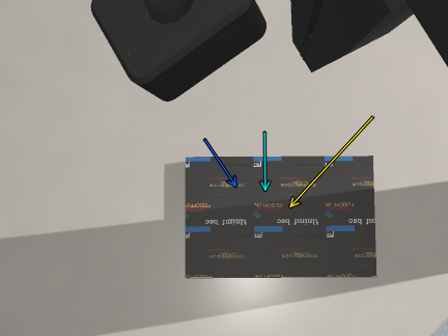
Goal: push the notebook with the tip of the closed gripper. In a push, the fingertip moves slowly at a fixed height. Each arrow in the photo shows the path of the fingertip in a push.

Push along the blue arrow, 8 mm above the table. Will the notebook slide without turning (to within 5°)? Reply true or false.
false

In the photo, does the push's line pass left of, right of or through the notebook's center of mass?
Left of it

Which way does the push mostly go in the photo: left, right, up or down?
down

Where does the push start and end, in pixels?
From (204, 139) to (235, 185)
